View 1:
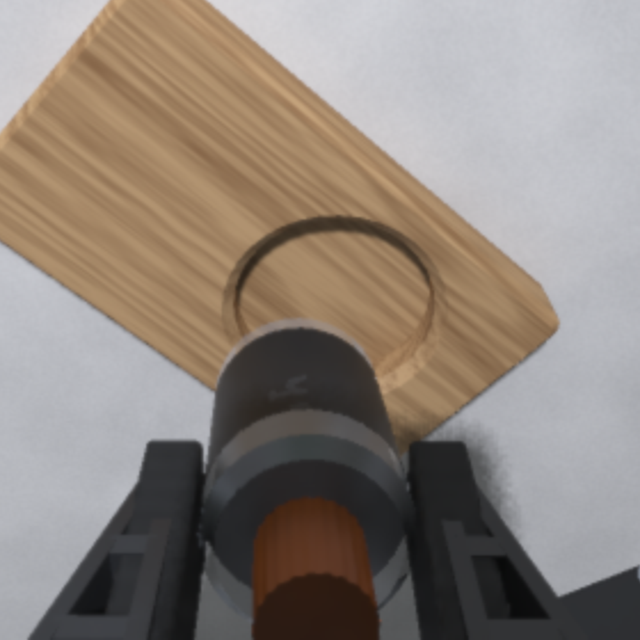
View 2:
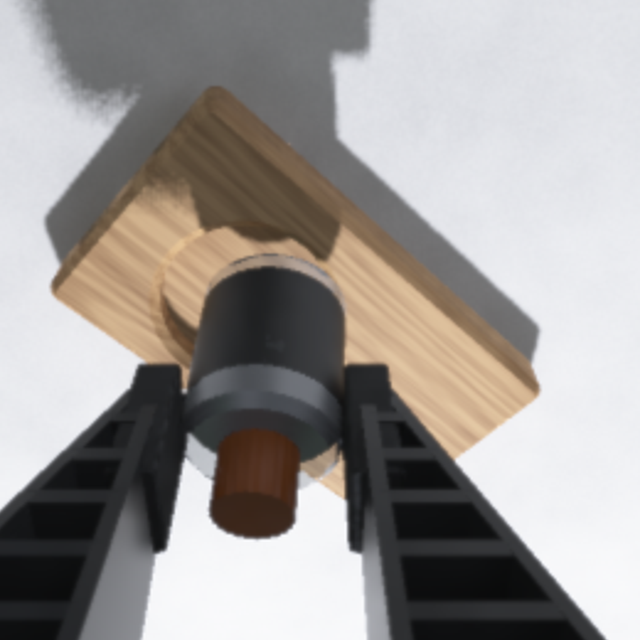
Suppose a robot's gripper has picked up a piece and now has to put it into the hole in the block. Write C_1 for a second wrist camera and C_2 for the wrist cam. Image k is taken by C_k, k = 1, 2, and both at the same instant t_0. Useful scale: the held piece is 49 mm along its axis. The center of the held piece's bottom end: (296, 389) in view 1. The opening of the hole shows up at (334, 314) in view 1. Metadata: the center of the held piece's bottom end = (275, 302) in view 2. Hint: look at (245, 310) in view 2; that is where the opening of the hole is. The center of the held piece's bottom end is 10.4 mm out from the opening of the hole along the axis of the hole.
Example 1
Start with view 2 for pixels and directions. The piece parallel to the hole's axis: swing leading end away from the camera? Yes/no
yes
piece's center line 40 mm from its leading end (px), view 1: (311, 565)
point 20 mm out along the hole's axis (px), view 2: (239, 361)

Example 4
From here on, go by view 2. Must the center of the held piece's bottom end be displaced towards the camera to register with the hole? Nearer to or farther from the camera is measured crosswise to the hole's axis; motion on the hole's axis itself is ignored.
no
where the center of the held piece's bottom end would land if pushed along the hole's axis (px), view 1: (296, 349)

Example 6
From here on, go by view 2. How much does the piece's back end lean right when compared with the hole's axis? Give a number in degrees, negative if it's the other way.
-1.3

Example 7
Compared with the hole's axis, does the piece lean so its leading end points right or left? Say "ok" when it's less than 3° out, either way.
ok

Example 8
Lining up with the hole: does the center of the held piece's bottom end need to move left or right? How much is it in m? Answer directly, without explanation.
left, 0.006 m

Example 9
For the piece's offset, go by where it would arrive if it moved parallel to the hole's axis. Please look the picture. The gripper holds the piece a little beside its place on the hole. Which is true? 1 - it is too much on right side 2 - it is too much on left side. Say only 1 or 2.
1
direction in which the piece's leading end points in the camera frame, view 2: [0.05, -0.73, 0.68]
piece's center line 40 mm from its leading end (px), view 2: (257, 468)
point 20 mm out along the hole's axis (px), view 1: (339, 395)
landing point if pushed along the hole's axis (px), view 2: (277, 277)

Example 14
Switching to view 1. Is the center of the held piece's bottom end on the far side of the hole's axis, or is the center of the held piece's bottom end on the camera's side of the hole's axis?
far side

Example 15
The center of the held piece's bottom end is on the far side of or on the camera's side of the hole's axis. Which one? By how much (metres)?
far side, 0.008 m
